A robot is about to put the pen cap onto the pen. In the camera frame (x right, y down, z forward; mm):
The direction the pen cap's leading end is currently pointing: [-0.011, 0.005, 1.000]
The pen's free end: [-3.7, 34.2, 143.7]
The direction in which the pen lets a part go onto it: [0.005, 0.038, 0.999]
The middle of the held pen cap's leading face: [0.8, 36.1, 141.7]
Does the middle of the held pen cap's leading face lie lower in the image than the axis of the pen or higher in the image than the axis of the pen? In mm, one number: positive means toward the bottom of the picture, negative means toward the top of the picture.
2

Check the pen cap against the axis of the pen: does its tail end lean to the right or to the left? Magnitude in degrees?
1.0° right

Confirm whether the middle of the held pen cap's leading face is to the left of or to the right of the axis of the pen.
Right

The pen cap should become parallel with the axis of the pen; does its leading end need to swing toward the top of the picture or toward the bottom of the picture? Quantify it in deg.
1.9° down
